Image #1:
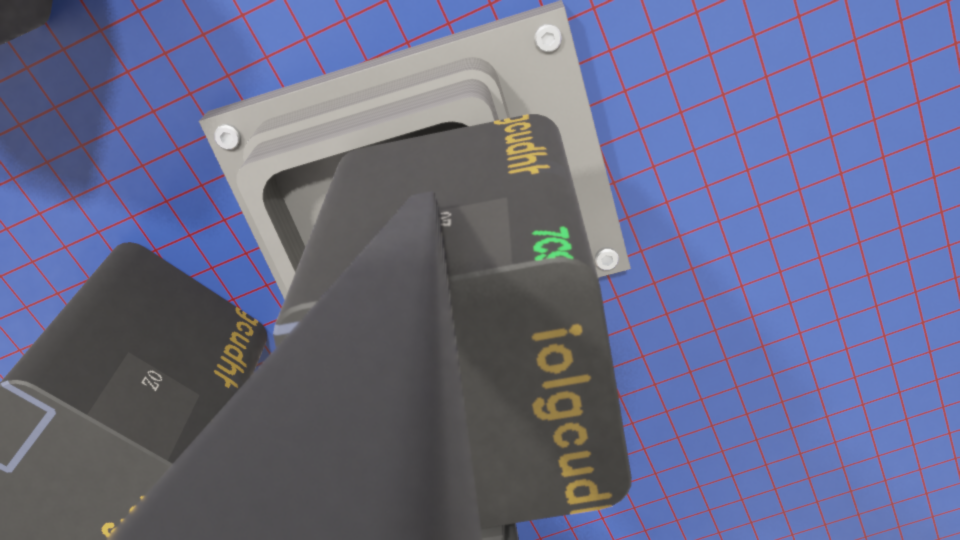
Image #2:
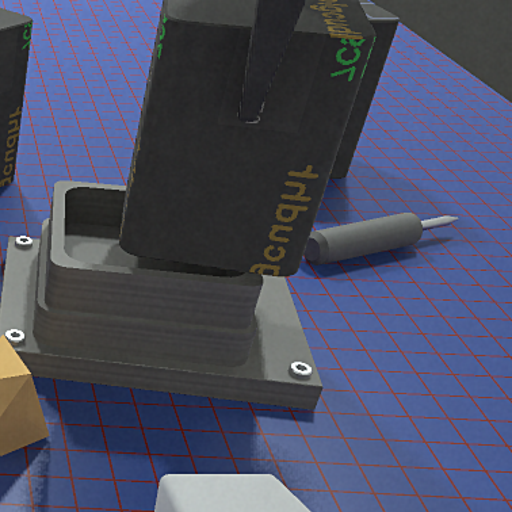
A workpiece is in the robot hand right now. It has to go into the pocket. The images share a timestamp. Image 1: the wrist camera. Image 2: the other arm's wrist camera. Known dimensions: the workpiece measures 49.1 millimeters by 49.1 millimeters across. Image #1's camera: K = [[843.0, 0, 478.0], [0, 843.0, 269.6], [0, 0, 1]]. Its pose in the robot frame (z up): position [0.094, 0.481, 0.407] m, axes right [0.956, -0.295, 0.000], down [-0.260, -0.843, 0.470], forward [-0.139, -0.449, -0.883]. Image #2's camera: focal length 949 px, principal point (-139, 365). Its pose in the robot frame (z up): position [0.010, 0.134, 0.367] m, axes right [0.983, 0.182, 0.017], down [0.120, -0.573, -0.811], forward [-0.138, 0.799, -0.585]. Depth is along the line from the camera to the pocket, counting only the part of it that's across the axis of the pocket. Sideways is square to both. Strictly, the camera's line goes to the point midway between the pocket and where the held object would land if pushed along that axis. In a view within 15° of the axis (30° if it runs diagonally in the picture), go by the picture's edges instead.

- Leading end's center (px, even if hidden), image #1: (466, 233)
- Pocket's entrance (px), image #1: (400, 248)
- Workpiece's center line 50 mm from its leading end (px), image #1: (463, 359)
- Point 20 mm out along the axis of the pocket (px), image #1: (392, 291)
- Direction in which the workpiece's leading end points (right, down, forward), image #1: [0.00, -0.48, 0.88]
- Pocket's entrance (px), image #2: (150, 228)
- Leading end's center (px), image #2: (205, 227)
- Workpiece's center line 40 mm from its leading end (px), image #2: (239, 98)
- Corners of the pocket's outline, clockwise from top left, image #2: (65, 185), (227, 199), (250, 279), (63, 260)
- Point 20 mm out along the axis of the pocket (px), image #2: (163, 167)
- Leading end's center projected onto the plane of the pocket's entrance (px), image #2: (204, 233)
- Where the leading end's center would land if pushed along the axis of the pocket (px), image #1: (466, 229)
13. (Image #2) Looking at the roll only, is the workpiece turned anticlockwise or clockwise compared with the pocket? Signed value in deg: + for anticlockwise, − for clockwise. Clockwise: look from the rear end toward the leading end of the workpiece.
-5
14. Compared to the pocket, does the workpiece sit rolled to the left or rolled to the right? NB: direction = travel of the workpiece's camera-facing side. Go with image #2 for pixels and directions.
Left
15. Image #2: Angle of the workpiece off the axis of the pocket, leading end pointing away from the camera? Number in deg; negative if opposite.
0
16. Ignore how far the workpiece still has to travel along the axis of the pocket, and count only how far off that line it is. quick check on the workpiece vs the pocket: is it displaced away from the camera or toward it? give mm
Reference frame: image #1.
toward the camera, 7 mm
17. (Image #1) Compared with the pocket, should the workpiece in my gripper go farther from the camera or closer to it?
It should go farther from the camera.
